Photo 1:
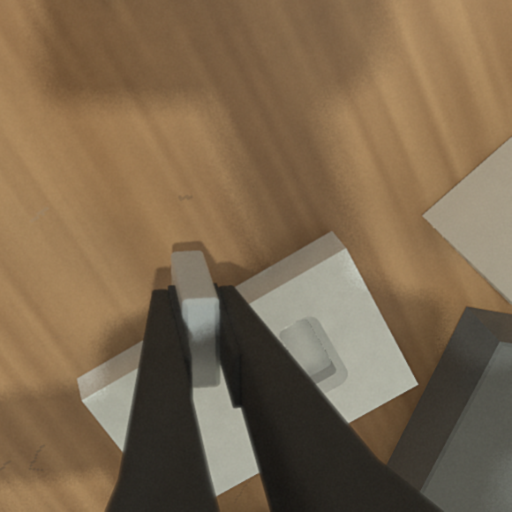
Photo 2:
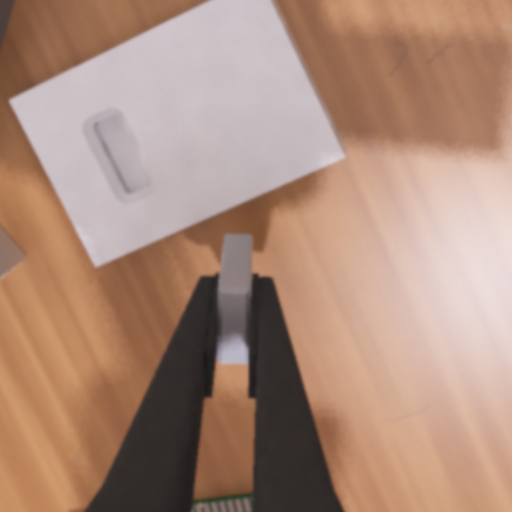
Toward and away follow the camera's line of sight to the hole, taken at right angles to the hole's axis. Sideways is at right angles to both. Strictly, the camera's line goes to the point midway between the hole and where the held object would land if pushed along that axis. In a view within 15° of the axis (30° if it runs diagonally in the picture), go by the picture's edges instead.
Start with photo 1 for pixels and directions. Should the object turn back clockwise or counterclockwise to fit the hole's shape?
counterclockwise
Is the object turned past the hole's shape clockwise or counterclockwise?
clockwise
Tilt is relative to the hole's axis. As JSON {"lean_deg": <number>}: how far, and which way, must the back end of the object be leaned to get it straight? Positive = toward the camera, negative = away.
{"lean_deg": -11}
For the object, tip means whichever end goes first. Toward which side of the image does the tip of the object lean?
Right
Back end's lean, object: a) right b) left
b
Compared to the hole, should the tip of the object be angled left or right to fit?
Left.
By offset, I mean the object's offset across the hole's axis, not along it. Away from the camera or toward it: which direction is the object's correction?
Away from the camera.
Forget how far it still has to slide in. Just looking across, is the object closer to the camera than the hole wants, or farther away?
closer
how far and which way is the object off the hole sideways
15.5 mm left
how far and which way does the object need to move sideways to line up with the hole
15.5 mm right
